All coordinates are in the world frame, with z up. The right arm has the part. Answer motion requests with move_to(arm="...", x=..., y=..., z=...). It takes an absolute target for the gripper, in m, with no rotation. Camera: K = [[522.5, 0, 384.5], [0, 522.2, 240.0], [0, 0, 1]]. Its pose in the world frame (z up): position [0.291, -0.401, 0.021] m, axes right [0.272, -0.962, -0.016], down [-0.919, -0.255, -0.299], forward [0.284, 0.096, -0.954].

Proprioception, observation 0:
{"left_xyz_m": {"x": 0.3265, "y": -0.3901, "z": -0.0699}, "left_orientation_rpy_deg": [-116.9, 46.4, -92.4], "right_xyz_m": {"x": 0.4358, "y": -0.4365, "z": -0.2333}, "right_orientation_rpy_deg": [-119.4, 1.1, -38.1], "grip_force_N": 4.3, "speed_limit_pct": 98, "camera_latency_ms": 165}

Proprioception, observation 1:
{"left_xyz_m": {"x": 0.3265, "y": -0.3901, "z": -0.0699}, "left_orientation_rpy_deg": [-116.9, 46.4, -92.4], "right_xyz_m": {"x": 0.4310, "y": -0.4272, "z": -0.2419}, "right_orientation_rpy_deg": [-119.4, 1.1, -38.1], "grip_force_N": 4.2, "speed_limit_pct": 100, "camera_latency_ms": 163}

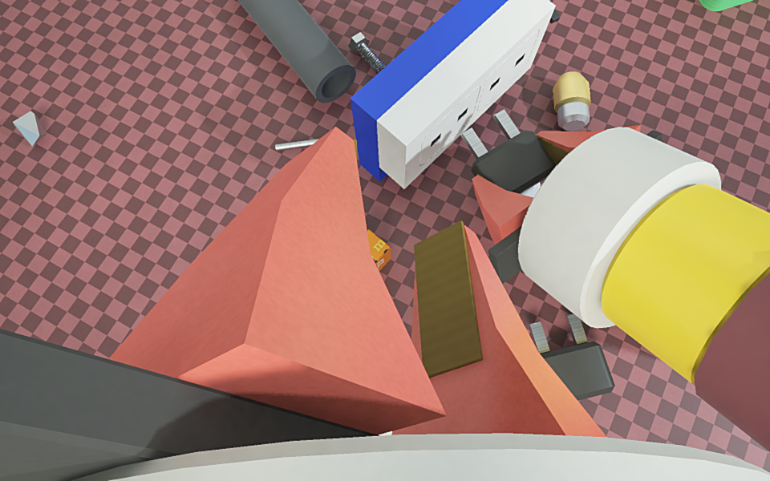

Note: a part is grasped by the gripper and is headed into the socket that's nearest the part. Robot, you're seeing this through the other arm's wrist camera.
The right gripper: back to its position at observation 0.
move_to(arm="right", x=0.4358, y=-0.4365, z=-0.2333)
